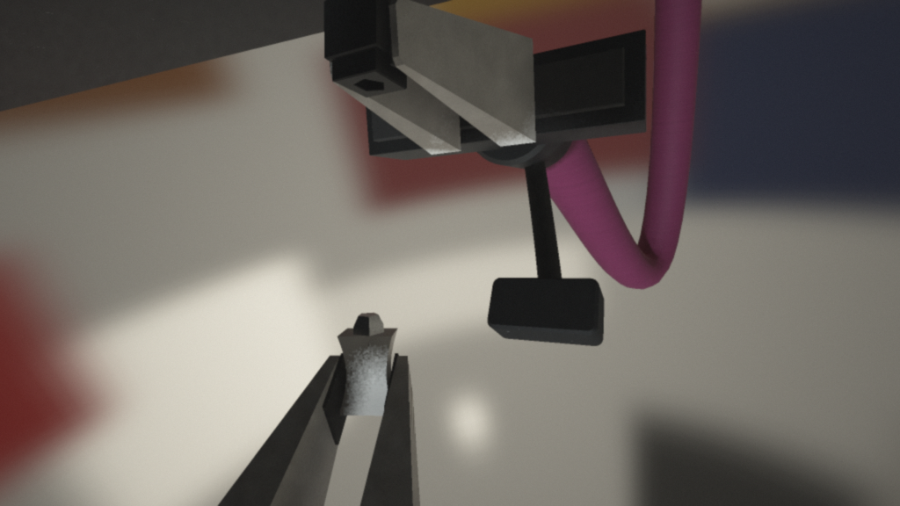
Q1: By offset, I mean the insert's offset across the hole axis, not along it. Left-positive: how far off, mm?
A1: 1.5 mm
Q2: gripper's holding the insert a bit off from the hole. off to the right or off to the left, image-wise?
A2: to the left
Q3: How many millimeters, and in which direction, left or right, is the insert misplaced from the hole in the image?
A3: 1.5 mm, left
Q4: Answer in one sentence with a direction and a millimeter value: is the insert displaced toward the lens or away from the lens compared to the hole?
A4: It is displaced 6.8 mm toward the lens.
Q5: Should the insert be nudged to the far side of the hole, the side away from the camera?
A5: Yes
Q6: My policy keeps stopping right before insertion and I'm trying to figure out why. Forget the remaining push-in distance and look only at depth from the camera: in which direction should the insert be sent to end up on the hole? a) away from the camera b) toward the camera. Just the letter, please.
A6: a
